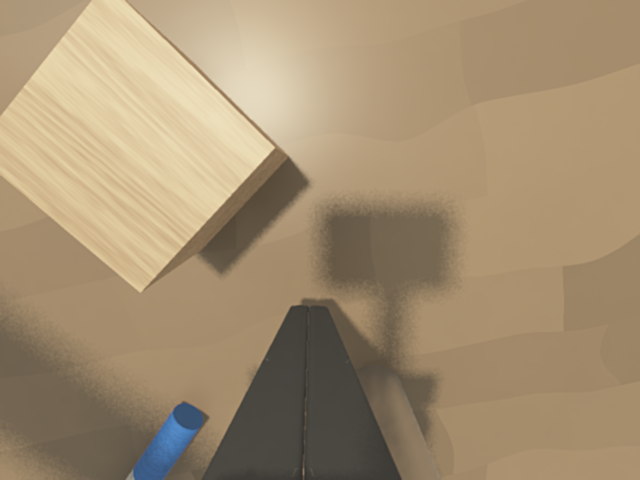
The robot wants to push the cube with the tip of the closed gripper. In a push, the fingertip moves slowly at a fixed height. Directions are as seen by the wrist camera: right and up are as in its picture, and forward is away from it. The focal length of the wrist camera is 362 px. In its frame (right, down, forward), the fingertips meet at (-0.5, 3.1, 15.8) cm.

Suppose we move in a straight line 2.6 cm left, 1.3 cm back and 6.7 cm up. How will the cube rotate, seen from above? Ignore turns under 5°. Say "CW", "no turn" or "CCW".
CCW

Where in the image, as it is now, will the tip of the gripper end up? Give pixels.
(243, 150)
